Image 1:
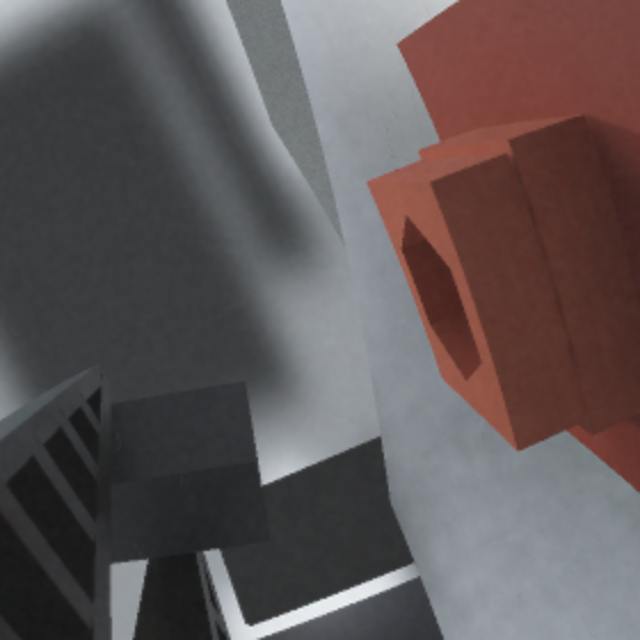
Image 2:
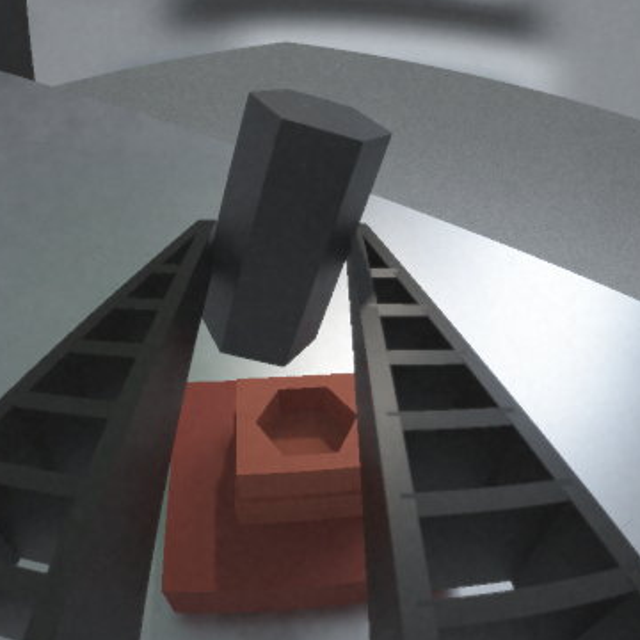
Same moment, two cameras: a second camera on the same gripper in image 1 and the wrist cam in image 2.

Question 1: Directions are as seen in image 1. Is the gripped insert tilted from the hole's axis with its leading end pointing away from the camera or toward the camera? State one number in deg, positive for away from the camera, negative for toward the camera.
5
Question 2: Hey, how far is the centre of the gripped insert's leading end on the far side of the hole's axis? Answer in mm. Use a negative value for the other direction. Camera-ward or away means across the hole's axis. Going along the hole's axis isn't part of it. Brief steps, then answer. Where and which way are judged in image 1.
Image 1: leading end at [258, 460], hole at [438, 300]
Image 2: leading end at [257, 325], hole at [306, 419]
Let g be the gap along the axis, d the offset away from image 1's camera, and s the offset downward in image 1
s ≈ 14.2 mm
In image 1 it looks 42.6 mm out along the axis: 0.97 g + 0.23 d - 0.01 s = 42.6
In image 2 it looks 25.3 mm out along the axis: 0.65 g + 0.68 d - 0.33 s = 25.3
Solving: g = 43.5 mm, d = 2.6 mm
So: 2.6
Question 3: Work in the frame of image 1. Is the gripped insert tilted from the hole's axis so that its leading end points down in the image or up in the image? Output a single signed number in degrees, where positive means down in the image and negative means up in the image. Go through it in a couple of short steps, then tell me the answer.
Leading end at [258, 460]
20 mm back along its center line: [155, 477]
If it were straight, that would be at [164, 500]
The difference has a component of 25.5 px up in the image
At about 5.15 px/mm, that's 25.5 / 5.15 = 5.0 mm
Its rear end leans asin(5.0 / 20) = 14° that way, so its leading end points down in the image
So: 14
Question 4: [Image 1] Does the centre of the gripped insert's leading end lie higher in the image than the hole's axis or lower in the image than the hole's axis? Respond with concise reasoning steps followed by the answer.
Leading end at [258, 460], hole at [438, 300]
Gap along the axis ≈ 43.3 mm
Pushed straight in, it lands at [466, 372]
Its miss has a component of 76.7 px down in the image
Scale that way ≈ 5.4 px/mm
Offset = 76.7 / 5.4 = 14.2 mm
So: Lower
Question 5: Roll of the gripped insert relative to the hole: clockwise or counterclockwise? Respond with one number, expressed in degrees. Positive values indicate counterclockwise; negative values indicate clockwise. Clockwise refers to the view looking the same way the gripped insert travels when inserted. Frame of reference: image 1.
-6
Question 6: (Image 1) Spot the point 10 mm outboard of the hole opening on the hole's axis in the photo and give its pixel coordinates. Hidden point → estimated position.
[390, 320]
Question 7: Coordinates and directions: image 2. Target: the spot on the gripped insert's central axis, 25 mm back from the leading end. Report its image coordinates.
[279, 248]
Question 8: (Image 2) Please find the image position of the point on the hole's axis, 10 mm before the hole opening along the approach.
[307, 399]
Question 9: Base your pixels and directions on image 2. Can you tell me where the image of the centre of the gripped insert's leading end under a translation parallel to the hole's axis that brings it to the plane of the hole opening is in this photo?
[264, 426]
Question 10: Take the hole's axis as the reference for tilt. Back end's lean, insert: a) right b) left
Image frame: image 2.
a
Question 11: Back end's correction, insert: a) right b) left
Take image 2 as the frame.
b
